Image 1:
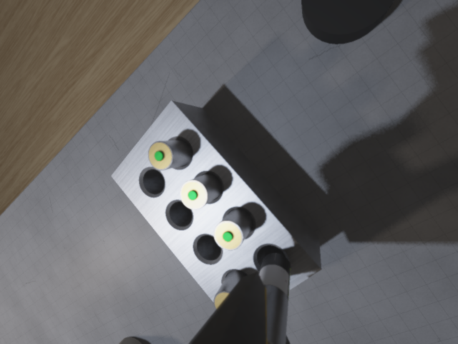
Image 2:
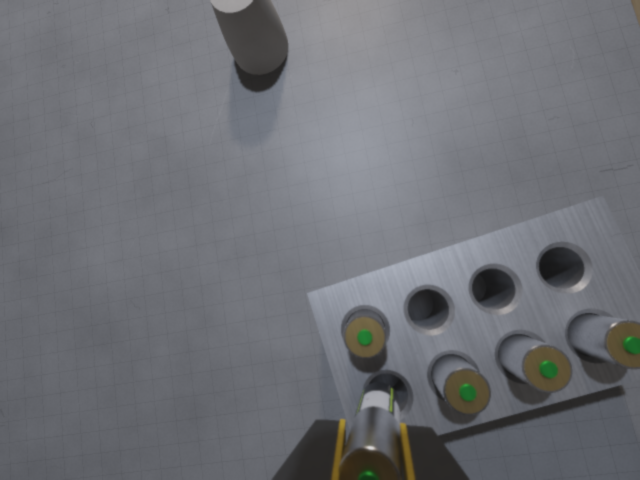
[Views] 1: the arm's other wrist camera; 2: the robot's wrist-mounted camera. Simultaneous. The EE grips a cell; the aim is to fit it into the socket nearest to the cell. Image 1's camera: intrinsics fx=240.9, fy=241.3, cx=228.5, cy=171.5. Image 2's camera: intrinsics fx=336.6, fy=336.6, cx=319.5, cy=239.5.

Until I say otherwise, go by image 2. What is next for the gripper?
Tilt the cell's back end 5° to the right, pivoting on its tip. Move the cell 3.0 mm to the right and 1.7 mm toward the viewer. Then slide it straight in.
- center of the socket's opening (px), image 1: [270, 260]
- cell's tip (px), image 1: [276, 265]
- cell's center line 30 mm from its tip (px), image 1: [268, 309]
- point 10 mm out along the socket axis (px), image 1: [267, 271]
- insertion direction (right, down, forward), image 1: [0.32, -0.15, 0.94]
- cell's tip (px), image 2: [379, 401]
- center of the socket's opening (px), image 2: [387, 395]
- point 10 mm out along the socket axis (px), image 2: [389, 405]
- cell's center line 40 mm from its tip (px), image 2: [372, 458]
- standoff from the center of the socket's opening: 0.7 mm
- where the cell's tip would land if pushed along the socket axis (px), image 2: [379, 401]
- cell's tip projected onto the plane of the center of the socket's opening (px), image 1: [276, 264]
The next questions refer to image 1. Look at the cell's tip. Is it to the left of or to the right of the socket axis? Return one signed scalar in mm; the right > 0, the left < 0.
+3.3
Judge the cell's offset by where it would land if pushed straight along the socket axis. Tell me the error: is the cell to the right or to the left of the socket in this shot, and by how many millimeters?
To the right, 3.3 millimeters
